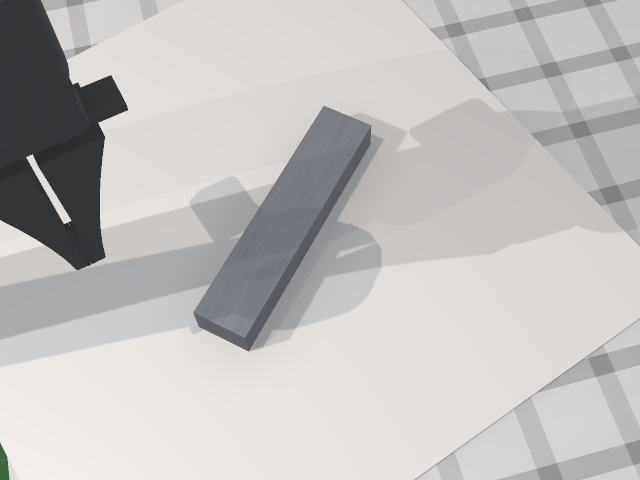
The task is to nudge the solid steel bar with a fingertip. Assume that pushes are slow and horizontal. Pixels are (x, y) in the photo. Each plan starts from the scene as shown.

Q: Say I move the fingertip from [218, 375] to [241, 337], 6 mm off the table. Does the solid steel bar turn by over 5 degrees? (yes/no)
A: no

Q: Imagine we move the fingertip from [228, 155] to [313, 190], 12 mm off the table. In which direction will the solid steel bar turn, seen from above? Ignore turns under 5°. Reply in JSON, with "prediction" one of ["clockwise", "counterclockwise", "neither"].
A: {"prediction": "clockwise"}

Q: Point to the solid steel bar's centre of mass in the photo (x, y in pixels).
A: [288, 222]
